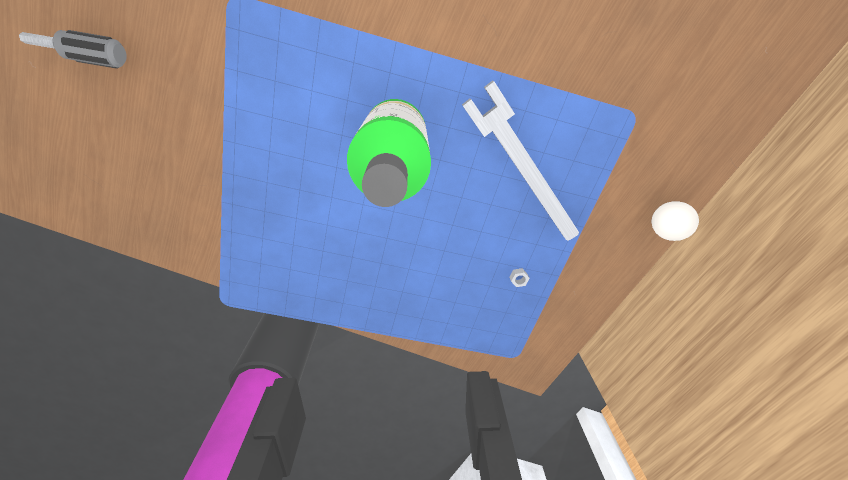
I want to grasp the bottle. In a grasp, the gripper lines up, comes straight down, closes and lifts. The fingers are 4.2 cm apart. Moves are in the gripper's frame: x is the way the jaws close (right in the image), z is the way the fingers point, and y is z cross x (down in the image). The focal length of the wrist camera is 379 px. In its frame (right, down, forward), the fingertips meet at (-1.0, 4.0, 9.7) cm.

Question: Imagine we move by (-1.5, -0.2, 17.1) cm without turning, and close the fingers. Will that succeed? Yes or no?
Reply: Yes
